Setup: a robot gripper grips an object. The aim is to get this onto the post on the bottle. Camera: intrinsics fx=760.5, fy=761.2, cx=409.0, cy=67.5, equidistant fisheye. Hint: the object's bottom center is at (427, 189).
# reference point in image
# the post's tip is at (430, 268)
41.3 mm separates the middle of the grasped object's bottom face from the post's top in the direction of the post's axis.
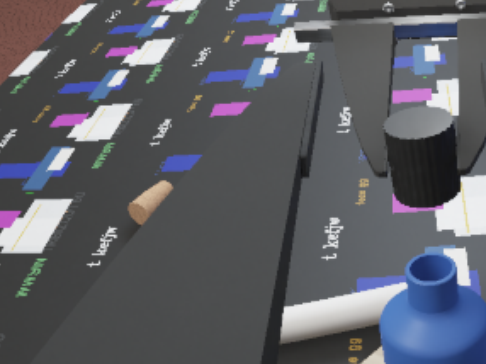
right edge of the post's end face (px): (455, 266)
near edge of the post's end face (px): (432, 284)
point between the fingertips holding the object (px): (421, 173)
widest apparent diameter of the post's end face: 50 px
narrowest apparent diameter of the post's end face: 31 px
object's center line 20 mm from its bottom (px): (421, 147)
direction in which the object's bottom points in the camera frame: [0.13, 0.91, 0.39]
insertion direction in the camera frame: [0.08, 0.91, 0.42]
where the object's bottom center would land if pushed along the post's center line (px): (433, 266)
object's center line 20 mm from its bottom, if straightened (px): (424, 148)
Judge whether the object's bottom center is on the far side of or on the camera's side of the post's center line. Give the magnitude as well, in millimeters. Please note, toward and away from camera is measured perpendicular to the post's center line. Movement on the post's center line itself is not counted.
0.9 mm to the far side
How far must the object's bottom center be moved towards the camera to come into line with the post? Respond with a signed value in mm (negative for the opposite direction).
0.9
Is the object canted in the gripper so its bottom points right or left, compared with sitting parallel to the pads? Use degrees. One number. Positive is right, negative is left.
3.0
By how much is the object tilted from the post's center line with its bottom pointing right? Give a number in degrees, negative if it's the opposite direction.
2.9
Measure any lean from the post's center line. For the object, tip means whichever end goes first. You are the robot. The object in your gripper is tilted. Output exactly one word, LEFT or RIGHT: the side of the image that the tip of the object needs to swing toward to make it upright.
LEFT
